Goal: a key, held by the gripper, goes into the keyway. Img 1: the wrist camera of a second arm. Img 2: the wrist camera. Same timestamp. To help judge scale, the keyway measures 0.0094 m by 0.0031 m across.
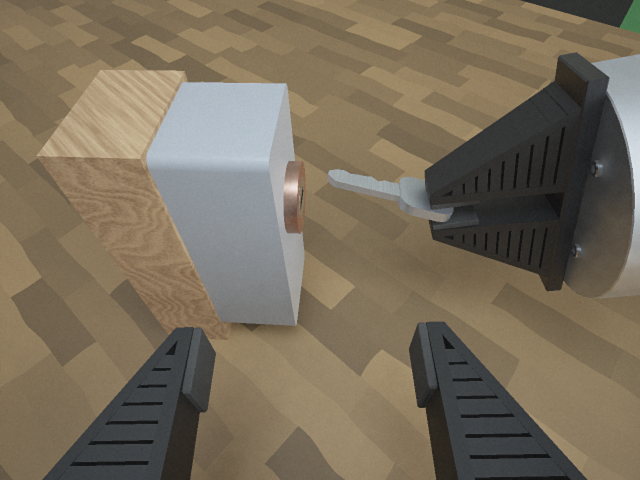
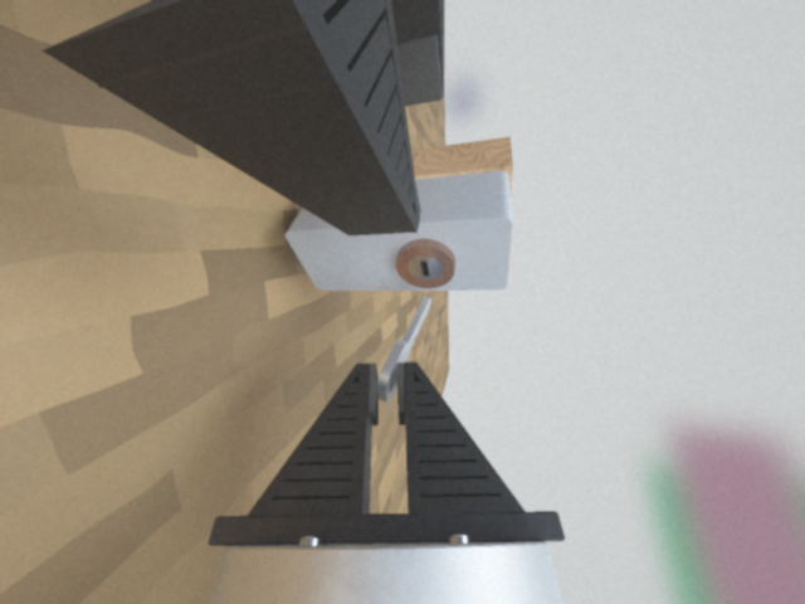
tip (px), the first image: (327,175)
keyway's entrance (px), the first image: (301,197)
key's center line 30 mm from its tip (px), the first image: (404,193)
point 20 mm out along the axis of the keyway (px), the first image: (357,199)
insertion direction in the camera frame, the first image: [-1.00, -0.04, 0.07]
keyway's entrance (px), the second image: (424,268)
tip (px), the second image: (428,299)
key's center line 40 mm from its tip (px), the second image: (391,376)
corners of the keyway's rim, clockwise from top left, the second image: (419,261), (426,260), (429,276), (422,276)
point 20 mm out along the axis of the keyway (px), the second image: (418,304)
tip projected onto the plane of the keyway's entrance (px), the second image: (430,285)
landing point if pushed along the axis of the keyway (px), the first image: (304,174)
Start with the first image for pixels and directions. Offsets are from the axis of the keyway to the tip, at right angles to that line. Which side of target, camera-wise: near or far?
Far.
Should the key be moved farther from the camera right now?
No
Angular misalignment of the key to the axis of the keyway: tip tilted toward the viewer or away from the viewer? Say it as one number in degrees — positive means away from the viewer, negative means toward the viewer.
-7
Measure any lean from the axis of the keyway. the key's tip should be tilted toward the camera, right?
no
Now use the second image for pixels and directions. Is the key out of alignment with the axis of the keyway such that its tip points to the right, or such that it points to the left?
right
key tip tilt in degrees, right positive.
13
